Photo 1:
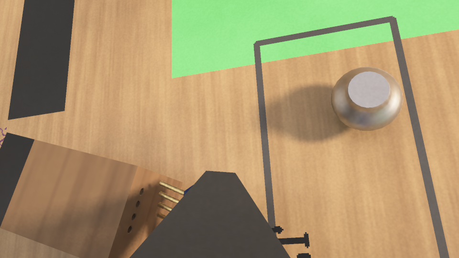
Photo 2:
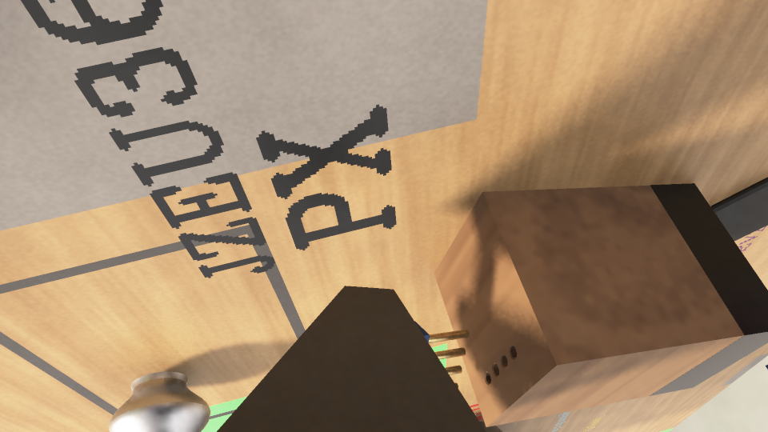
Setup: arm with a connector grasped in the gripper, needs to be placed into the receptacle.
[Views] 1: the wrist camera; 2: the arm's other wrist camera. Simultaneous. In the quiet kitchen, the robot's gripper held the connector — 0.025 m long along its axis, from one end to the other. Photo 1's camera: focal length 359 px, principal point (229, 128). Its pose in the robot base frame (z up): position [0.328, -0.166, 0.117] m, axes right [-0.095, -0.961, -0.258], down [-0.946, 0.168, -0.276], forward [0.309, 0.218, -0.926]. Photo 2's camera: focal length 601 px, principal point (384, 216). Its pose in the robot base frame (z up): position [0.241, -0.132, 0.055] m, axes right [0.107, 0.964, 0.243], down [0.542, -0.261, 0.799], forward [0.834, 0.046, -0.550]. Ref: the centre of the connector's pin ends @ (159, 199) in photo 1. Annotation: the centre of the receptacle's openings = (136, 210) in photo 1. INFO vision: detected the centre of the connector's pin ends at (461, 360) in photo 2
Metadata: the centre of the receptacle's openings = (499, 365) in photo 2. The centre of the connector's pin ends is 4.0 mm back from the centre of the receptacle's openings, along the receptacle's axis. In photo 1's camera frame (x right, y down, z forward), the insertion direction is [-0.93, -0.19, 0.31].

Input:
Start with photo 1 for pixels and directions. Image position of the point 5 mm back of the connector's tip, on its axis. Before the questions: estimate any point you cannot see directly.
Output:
(173, 205)
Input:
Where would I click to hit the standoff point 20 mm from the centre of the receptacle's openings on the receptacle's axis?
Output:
(201, 230)
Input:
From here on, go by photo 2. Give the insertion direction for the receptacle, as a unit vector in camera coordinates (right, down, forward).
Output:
[0.94, -0.05, 0.34]
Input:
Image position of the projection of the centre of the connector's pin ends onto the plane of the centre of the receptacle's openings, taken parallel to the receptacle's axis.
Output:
(482, 357)
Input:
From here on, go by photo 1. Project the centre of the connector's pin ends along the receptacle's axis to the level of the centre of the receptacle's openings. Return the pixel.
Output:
(147, 195)
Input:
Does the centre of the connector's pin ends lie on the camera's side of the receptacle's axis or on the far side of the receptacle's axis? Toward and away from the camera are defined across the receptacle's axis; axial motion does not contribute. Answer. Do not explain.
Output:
Far side
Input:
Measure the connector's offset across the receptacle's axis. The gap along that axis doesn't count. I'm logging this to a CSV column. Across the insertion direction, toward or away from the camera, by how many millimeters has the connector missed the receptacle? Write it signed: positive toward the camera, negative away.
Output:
-3.3
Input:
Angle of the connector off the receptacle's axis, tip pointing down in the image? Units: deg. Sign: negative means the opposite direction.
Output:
-7
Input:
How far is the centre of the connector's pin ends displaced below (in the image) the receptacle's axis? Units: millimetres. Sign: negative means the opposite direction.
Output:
-4.8
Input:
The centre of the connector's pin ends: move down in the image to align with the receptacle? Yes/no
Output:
Yes
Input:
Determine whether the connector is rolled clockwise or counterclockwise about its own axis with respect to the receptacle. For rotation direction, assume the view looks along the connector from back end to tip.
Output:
Counterclockwise
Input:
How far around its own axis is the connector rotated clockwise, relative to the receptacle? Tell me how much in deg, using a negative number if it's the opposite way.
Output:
-33
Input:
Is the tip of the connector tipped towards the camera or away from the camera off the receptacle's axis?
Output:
Away
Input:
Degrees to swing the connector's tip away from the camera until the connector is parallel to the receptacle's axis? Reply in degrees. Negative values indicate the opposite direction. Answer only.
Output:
-3
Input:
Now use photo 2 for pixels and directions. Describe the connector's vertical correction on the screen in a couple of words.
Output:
Move it down
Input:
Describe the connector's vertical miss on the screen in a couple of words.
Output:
Too far up
